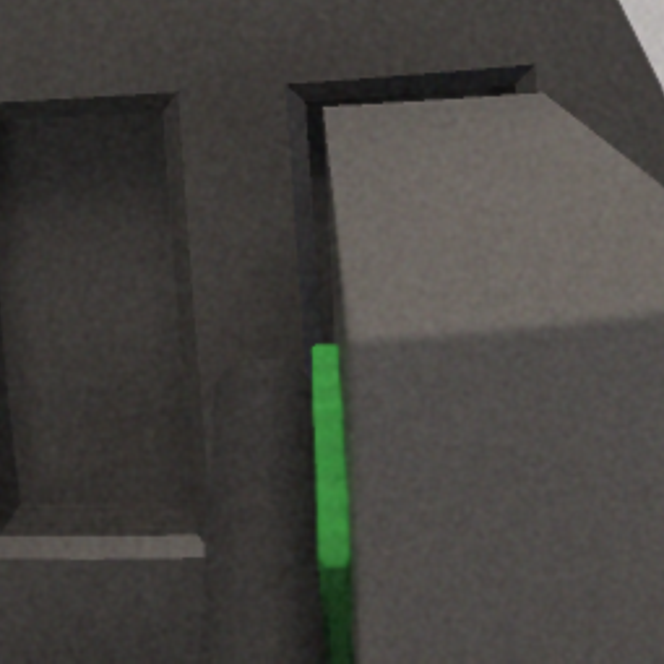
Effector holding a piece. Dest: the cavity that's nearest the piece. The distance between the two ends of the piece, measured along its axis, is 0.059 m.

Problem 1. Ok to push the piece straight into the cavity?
Not yet. Swing the piece's back end 10.0° toward the top of the picture, pivoting on its leading end. Shift the piece 0.5 mm left. Then guide it straight in.
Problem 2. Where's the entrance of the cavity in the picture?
(428, 317)
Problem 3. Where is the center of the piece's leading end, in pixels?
(440, 325)
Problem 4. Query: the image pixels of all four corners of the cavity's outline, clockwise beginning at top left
(305, 101), (518, 84), (540, 512), (335, 533)
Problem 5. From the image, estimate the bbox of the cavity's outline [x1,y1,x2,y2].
[305, 84, 540, 533]
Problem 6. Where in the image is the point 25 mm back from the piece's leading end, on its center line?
(476, 436)
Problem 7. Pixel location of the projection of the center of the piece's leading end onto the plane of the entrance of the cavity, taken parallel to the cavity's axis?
(433, 314)
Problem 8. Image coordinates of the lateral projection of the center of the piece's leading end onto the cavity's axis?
(435, 328)
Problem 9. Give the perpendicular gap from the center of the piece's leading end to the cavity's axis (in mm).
0.6
